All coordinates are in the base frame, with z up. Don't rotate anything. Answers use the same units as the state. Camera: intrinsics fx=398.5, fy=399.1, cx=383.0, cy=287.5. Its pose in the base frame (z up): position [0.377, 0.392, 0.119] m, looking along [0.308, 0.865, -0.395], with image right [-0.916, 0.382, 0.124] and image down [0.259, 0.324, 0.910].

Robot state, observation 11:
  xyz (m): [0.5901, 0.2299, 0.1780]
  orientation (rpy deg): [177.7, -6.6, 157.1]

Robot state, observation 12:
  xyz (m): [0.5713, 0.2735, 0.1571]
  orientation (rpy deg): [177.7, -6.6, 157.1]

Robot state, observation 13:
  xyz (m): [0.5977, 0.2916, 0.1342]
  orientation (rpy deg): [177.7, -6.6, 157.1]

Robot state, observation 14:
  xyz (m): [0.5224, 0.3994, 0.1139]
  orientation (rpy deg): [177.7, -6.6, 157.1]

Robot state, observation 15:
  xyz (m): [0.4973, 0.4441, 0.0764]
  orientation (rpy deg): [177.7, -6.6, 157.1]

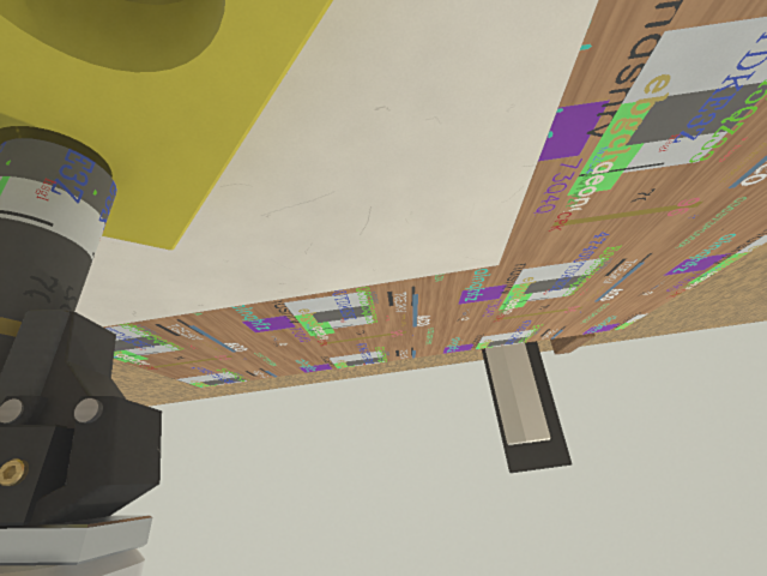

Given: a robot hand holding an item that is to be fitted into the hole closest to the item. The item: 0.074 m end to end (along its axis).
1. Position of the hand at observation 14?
[0.5224, 0.3994, 0.1139]

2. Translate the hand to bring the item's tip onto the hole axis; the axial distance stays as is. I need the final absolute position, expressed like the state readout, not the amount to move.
[0.4973, 0.4416, 0.0764]

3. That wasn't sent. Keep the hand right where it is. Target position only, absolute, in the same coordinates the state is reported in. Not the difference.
[0.4973, 0.4441, 0.0764]
